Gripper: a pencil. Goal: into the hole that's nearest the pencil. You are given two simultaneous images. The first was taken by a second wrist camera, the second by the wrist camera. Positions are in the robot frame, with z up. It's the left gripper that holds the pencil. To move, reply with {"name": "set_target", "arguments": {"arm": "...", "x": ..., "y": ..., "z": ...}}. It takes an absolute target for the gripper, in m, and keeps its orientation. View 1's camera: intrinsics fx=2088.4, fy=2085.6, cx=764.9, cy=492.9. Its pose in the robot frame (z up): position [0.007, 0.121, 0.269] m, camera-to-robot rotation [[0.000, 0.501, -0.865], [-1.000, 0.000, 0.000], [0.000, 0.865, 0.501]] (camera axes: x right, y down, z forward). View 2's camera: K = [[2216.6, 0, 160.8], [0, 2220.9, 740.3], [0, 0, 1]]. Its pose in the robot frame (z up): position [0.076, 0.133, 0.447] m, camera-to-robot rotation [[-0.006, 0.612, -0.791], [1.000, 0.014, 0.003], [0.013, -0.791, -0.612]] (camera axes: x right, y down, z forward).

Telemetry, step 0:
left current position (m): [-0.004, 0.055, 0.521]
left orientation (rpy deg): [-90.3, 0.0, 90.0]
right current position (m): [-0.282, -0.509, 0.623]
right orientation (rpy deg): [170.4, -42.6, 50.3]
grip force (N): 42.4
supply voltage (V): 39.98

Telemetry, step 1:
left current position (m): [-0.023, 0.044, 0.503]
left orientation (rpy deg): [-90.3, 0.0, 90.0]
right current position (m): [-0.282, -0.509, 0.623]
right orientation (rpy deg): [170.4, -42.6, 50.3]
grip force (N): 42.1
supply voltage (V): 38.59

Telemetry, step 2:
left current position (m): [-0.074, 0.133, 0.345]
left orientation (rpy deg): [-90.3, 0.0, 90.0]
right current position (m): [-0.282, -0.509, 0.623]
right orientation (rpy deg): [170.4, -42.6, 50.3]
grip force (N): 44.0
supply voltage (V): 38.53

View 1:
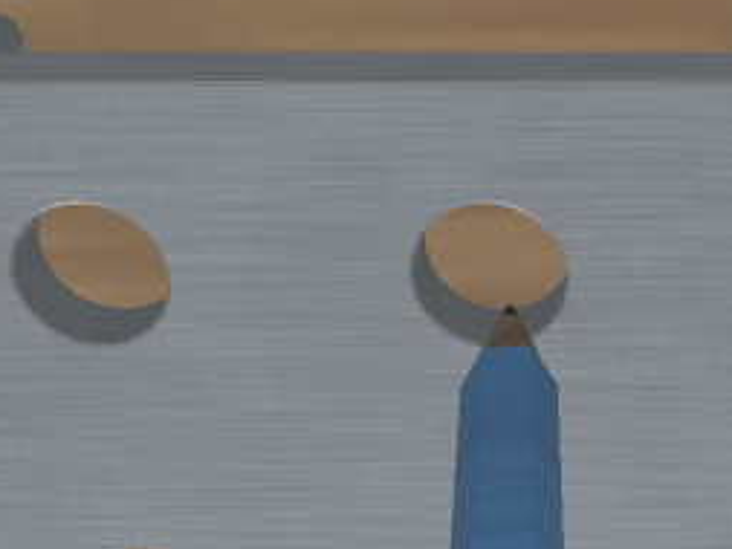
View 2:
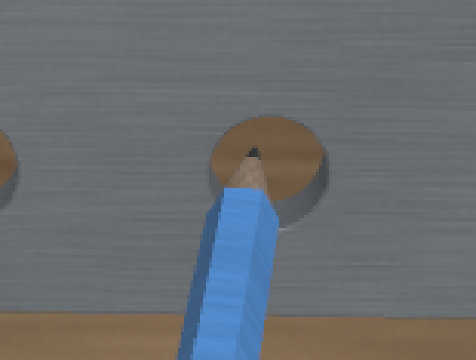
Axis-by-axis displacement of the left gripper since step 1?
[-0.051, 0.089, -0.158]
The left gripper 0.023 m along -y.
{"name": "set_target", "arguments": {"arm": "left", "x": -0.074, "y": 0.110, "z": 0.345}}
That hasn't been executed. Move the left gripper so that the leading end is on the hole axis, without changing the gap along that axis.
{"name": "set_target", "arguments": {"arm": "left", "x": -0.074, "y": 0.135, "z": 0.342}}
